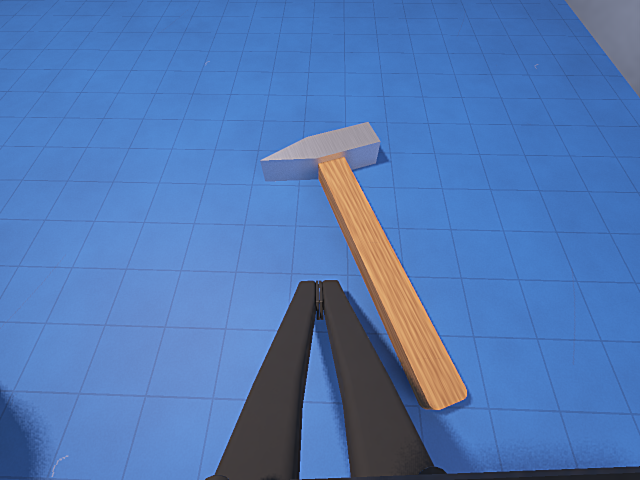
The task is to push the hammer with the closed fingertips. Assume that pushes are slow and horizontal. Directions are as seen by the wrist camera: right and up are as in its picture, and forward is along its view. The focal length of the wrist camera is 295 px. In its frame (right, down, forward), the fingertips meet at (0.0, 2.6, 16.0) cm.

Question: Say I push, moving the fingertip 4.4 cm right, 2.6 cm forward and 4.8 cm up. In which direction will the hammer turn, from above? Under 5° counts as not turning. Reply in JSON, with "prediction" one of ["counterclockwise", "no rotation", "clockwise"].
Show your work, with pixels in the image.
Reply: The push goes from (319, 288) to (388, 205).
In the image, it goes mostly up.
The center of mass is at (334, 164).
The push's line passes right of the center of mass.
Pushing up, right of the center of mass, turns it counterclockwise.
Answer: {"prediction": "counterclockwise"}
